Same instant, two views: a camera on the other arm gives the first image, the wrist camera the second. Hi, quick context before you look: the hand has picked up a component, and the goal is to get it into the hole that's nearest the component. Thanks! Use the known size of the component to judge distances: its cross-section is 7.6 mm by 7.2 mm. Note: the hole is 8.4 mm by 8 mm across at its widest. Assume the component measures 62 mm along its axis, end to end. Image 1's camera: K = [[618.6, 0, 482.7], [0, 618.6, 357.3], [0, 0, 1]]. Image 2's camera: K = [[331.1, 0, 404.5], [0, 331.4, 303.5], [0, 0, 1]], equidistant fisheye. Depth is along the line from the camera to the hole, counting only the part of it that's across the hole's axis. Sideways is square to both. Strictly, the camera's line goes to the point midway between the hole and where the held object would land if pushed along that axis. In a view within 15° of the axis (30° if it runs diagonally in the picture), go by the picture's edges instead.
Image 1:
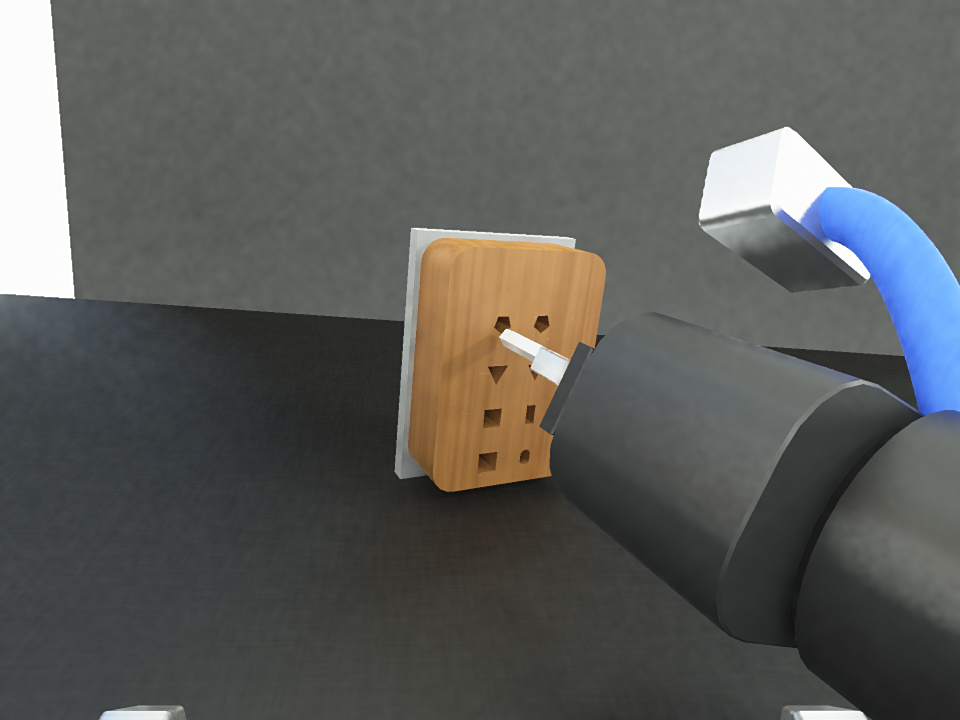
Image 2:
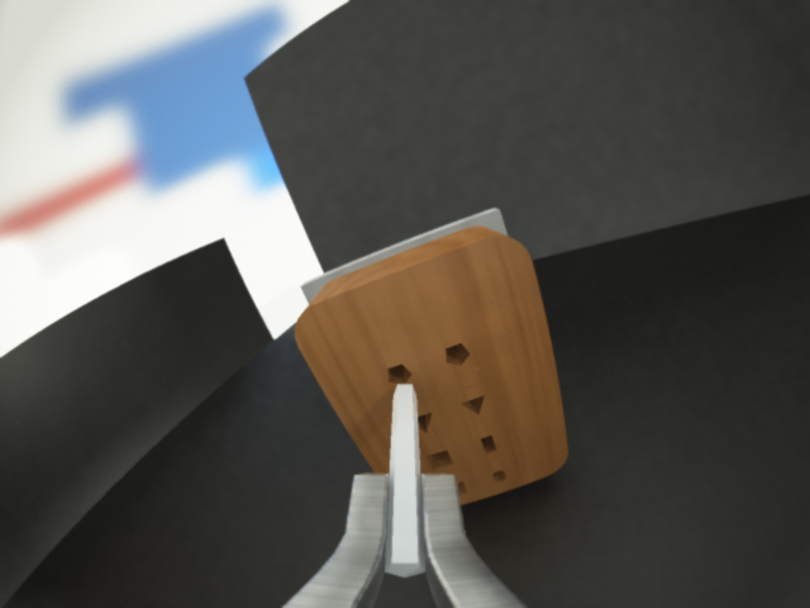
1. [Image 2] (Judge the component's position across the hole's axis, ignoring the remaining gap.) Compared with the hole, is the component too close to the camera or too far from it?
Too far
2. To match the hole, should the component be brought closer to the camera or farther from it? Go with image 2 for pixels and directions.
Closer
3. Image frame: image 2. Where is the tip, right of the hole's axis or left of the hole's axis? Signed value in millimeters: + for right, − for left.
2.1
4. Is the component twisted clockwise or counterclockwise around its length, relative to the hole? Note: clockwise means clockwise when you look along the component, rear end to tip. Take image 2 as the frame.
Clockwise
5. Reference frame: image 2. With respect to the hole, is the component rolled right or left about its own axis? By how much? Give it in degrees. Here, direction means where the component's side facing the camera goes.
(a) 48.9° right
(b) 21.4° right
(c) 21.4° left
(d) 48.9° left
b
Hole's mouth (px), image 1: (502, 324)
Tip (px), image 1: (507, 337)
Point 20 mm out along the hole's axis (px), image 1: (526, 336)
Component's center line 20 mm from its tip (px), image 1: (531, 350)
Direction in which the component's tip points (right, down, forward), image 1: [-0.46, -0.29, 0.84]
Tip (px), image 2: (405, 392)
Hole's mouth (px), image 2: (398, 375)
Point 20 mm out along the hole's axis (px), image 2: (397, 411)
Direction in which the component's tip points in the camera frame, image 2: [0.00, -0.32, 0.95]
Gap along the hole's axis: 4.4 mm
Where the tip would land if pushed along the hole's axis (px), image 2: (405, 385)
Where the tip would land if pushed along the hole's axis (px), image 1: (502, 334)
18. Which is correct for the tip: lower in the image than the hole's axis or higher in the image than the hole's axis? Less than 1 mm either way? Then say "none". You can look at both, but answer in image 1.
Lower
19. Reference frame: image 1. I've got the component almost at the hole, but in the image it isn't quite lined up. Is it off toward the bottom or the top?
bottom
